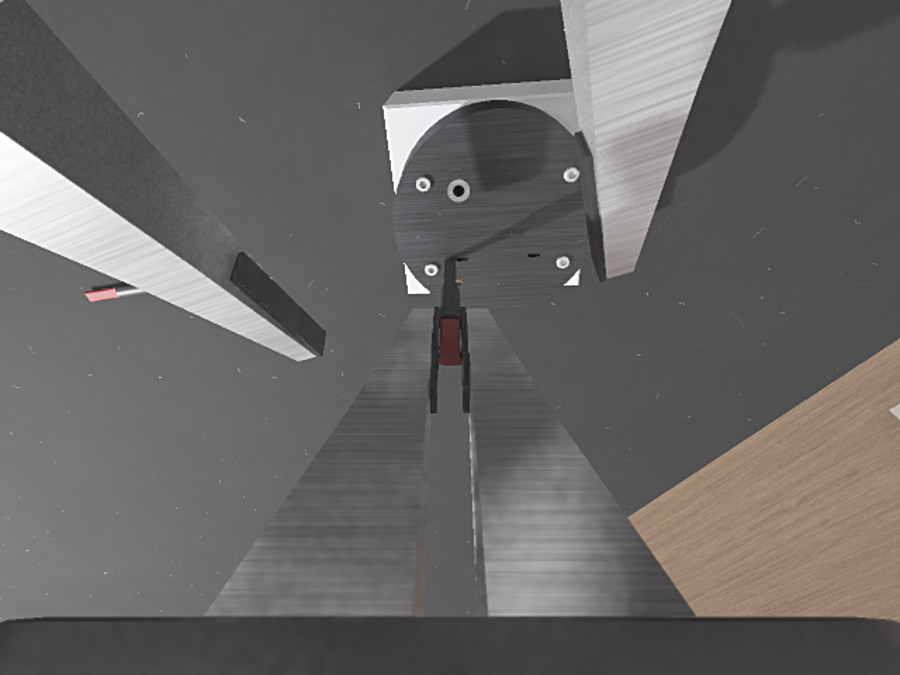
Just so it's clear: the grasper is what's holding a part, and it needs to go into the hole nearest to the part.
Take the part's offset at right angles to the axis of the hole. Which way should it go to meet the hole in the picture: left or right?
Right
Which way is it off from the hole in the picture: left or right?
Left
